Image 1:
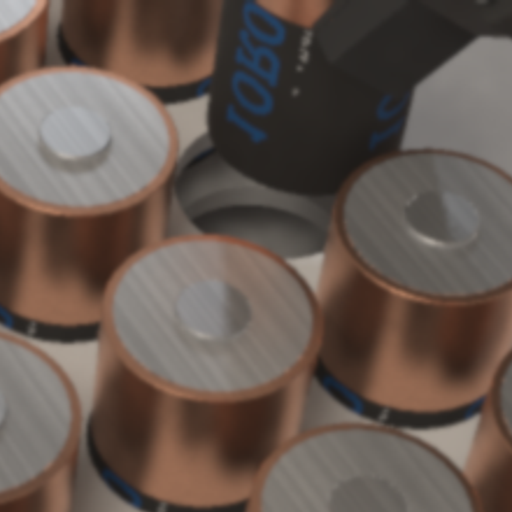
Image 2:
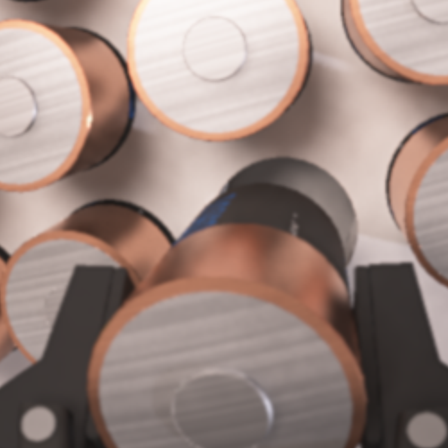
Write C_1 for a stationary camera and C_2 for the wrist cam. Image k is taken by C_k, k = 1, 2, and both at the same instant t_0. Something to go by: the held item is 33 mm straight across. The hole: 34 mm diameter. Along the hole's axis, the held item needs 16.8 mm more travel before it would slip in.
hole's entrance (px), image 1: (271, 187)
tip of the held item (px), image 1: (304, 126)
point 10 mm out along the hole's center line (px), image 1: (279, 145)
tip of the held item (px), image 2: (264, 262)
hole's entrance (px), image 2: (283, 230)
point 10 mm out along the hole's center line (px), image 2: (280, 242)
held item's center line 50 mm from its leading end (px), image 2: (233, 369)
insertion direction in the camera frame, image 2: [-0.03, -0.06, 1.00]
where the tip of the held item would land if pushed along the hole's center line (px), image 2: (270, 241)
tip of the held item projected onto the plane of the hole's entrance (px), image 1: (290, 197)
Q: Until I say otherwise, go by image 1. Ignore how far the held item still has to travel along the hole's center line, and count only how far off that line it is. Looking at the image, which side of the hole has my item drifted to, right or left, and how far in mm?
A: Right, 3.5 mm
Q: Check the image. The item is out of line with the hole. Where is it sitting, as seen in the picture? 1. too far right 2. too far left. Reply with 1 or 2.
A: 1
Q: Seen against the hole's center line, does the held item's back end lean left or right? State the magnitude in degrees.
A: 0°
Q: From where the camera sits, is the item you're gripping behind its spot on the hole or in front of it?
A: In front
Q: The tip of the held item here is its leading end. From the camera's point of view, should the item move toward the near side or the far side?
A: Toward the far side.
